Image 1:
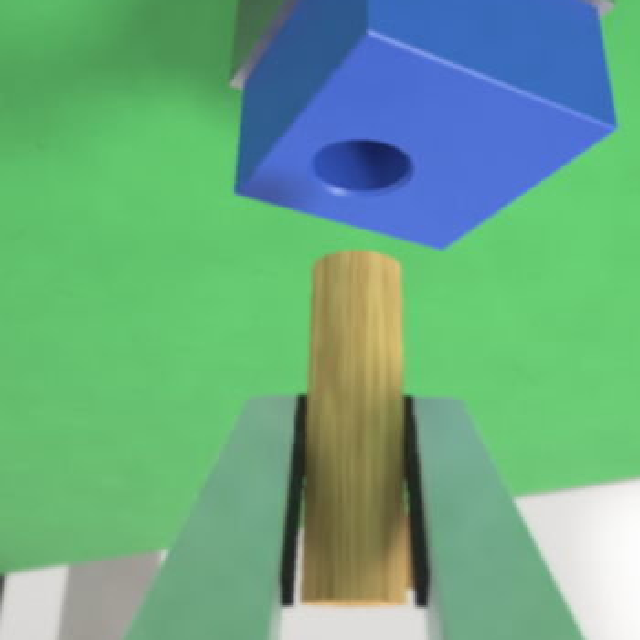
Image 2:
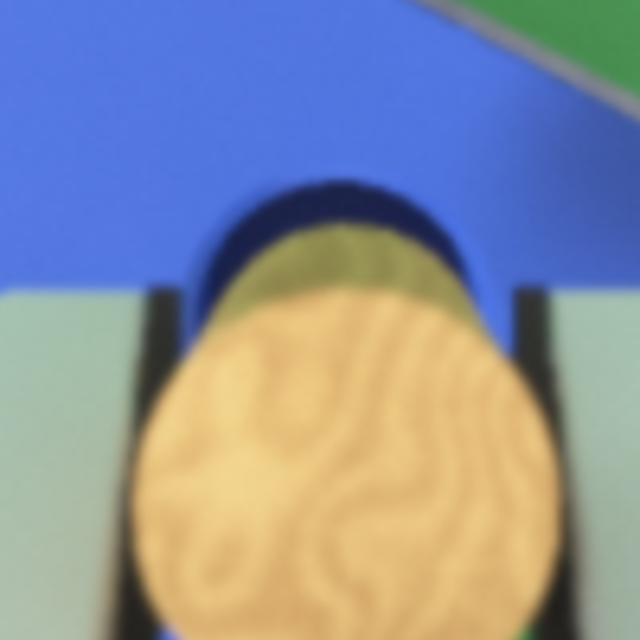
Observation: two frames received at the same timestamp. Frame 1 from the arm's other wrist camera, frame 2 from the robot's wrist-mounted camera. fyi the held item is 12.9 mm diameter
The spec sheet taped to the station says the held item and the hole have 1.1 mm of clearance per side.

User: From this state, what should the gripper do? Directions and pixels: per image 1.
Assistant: It's lined up and straight, so guide it straight in.
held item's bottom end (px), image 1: (356, 270)
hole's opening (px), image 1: (360, 170)
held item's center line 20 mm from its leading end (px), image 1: (355, 405)
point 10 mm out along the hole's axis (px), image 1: (360, 226)
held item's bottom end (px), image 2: (346, 367)
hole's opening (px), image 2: (337, 326)
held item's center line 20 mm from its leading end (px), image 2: (346, 416)
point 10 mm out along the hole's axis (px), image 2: (337, 343)
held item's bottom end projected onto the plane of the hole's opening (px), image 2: (346, 335)
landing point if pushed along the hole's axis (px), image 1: (357, 168)
